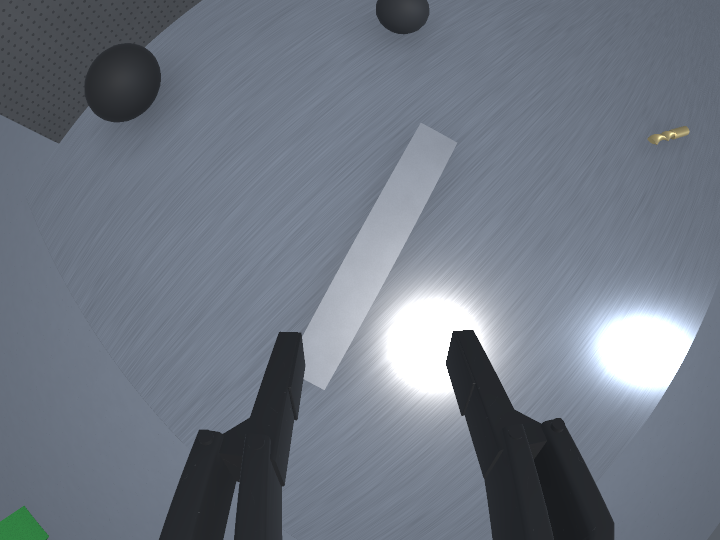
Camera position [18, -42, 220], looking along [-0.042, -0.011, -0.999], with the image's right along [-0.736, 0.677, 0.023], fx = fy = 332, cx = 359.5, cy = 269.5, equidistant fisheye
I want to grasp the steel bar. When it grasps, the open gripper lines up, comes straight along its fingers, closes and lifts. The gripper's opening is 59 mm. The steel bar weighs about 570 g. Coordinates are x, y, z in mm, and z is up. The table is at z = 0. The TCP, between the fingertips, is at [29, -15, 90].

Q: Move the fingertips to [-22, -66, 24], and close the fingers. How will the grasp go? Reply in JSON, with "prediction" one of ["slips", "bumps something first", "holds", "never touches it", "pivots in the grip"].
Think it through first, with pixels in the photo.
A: Open fingertips: [325, 208] and [422, 209]
Their height above the table: 24 mm
Way in: clear.
Between the pads: nothing. They close 7 mm short of it.
Answer: {"prediction": "never touches it"}

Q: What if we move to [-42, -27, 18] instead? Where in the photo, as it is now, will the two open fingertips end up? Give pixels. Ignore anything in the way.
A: [391, 234] and [481, 235]

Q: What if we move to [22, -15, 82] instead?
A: [317, 335] and [455, 333]

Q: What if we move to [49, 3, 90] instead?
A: [299, 412] and [439, 409]

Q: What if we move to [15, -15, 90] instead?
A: [328, 327] and [471, 325]
